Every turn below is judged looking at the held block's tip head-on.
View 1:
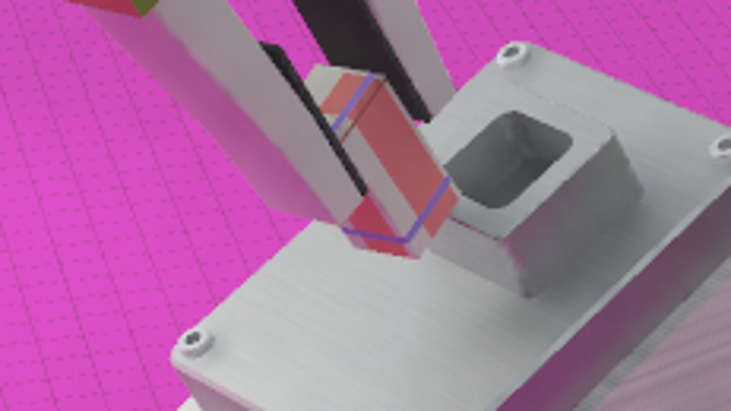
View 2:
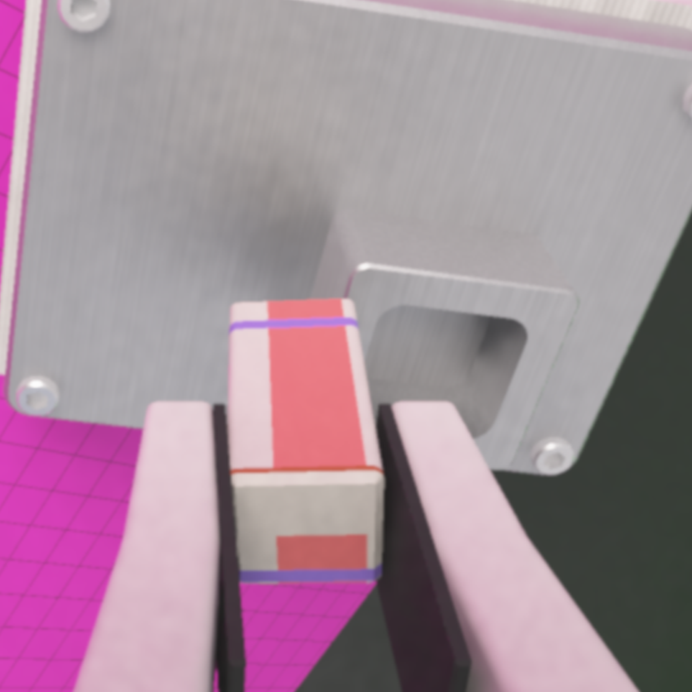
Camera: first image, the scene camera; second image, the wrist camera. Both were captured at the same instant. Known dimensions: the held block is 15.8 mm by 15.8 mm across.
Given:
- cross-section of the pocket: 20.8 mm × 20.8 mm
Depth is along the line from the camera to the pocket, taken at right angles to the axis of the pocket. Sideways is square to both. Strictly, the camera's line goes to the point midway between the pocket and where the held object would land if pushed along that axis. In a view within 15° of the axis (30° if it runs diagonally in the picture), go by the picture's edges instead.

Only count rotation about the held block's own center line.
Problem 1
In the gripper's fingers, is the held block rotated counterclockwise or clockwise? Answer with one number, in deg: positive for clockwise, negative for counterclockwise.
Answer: 5
